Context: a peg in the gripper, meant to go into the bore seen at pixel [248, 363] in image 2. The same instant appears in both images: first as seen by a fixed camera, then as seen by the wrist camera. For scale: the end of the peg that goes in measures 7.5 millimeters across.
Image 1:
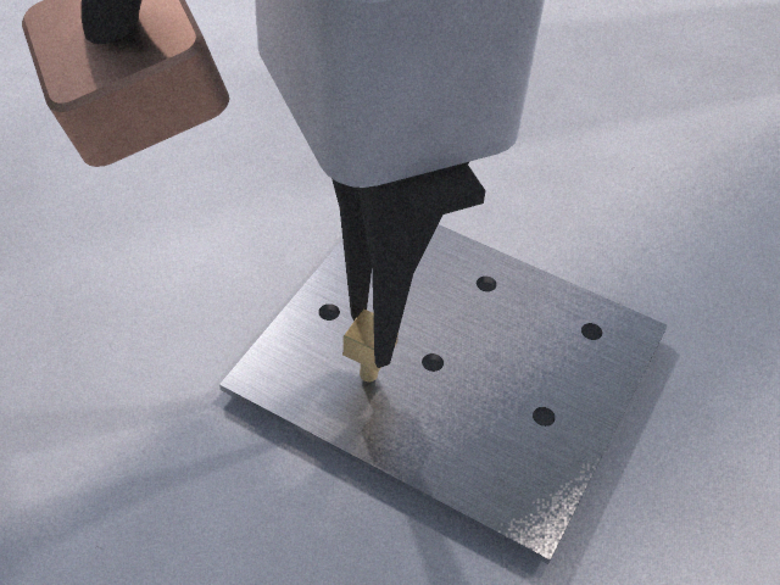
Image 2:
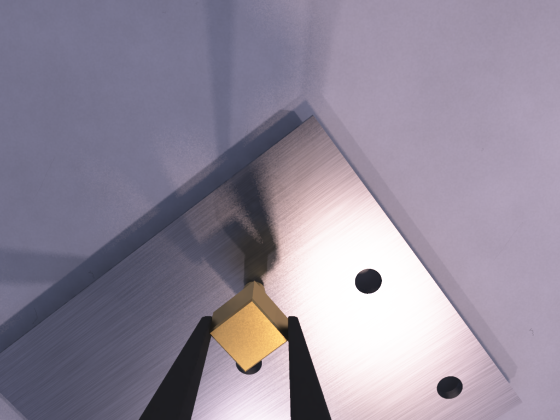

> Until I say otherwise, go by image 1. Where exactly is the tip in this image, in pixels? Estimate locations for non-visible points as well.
[368, 375]
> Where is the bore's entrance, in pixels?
[432, 362]
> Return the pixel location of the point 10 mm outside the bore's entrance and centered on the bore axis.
[434, 347]
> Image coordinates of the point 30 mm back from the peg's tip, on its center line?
[371, 330]
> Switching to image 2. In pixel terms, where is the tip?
[254, 290]
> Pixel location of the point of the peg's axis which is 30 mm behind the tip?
[248, 335]
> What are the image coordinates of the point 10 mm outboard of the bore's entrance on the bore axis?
[247, 379]
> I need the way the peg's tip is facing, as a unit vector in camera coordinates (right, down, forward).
[0.00, -0.25, 0.97]
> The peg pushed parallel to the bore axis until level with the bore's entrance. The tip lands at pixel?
[254, 288]
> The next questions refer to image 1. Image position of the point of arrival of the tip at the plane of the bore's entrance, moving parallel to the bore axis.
[368, 378]
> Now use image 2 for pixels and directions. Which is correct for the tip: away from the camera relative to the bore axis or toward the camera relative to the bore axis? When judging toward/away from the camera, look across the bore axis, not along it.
Toward
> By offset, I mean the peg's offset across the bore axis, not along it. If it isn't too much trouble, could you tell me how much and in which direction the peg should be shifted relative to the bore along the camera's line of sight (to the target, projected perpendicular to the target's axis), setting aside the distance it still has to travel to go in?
27.9 mm away from the camera
